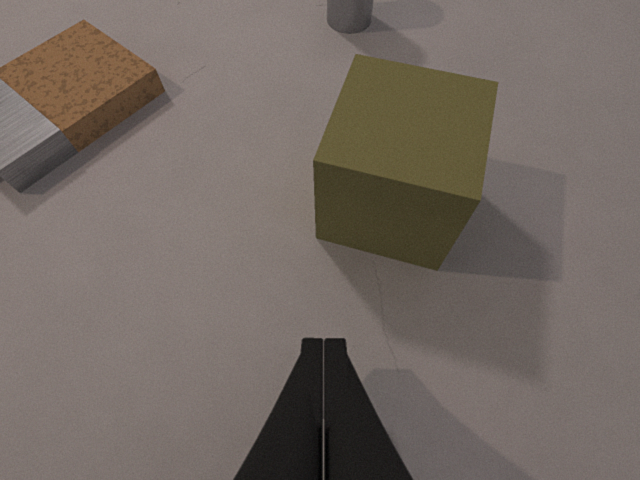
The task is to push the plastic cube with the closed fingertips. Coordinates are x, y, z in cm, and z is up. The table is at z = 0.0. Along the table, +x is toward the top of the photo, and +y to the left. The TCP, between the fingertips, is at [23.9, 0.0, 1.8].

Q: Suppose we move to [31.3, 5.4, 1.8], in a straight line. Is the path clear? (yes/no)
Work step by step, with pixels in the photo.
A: Path of the gripper's tip: [323, 367] to [166, 148]
Height above the table: 1.8 cm to 1.8 cm
Nothing is in the way.
Answer: yes
